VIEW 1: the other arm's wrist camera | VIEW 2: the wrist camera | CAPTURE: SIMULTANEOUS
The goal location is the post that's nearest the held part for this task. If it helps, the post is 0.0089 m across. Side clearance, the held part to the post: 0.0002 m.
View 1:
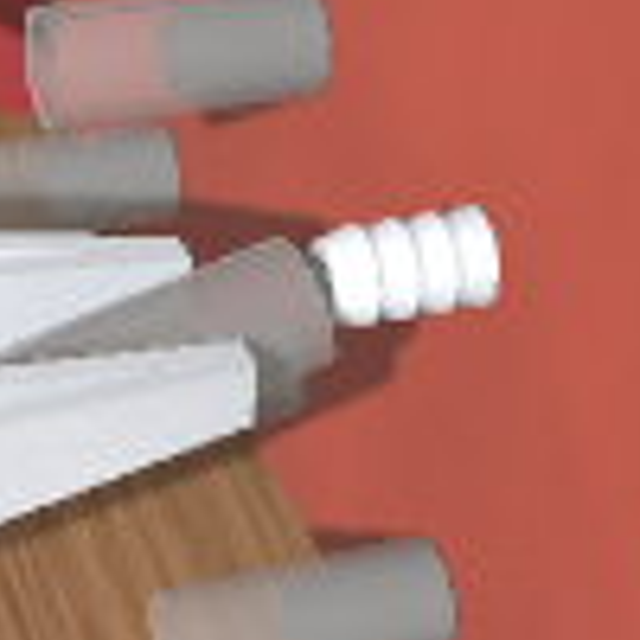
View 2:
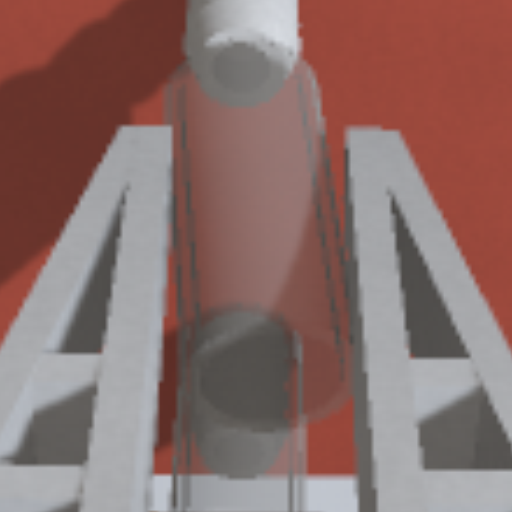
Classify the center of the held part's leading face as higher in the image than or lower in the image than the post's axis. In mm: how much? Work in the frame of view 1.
1.2 mm lower
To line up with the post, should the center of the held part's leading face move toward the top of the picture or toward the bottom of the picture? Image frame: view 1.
up
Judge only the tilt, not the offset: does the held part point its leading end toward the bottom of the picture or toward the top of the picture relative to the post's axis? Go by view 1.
up
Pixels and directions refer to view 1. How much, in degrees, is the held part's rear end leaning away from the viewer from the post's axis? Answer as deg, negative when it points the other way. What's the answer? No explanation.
3
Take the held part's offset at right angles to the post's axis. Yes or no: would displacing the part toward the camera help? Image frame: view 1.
Yes
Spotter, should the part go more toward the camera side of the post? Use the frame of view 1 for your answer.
Yes
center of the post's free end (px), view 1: [321, 281]
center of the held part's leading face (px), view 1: [306, 298]
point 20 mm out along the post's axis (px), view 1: [94, 319]
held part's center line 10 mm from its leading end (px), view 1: [199, 342]
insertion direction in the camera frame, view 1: [0.92, -0.20, 0.34]
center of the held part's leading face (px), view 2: [240, 94]
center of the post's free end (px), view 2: [241, 68]
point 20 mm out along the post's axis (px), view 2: [236, 223]
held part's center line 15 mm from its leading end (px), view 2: [257, 243]
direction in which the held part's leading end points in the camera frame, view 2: [-0.08, -0.65, 0.76]
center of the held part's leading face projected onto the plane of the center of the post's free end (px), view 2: [241, 85]
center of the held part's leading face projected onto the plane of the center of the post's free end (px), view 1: [320, 296]
